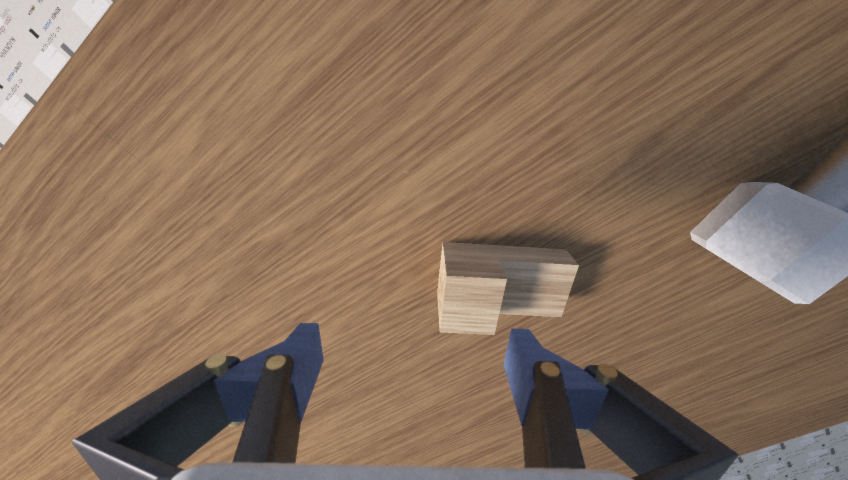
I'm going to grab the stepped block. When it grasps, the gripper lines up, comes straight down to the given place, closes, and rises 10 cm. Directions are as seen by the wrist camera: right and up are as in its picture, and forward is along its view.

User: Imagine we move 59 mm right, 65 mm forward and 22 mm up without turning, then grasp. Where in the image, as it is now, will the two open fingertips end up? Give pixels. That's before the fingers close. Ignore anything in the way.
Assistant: [473, 261] and [587, 264]

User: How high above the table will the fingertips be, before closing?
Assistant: 23 mm

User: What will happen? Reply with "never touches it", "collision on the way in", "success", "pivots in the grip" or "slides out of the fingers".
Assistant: collision on the way in
